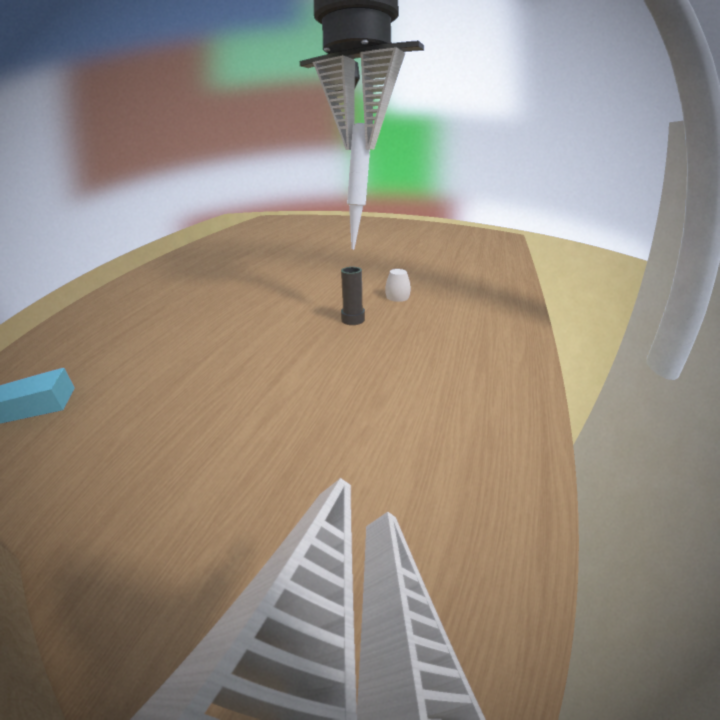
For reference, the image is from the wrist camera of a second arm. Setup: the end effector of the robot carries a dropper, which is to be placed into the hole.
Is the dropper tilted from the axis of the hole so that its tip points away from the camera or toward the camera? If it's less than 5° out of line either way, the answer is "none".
Toward

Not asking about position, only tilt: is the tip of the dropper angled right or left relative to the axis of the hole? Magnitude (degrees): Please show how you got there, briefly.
Tip at [352, 249]
50 mm back along its center line: [357, 192]
If it were straight, that would be at [351, 193]
The difference has a component of 5.9 px right
At about 1.19 px/mm, that's 5.9 / 1.19 = 5.0 mm
Its upper end leans asin(5.0 / 50) = 6° that way, so its tip points left
So: Left, 6°
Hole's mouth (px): [351, 269]
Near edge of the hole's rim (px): [351, 272]
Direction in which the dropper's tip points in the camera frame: [-0.07, 0.89, 0.45]
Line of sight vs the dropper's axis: 82°
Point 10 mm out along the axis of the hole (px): [351, 259]
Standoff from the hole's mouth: 17.7 mm
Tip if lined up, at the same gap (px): [350, 250]
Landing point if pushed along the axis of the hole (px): [353, 267]
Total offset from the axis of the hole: 6.1 mm
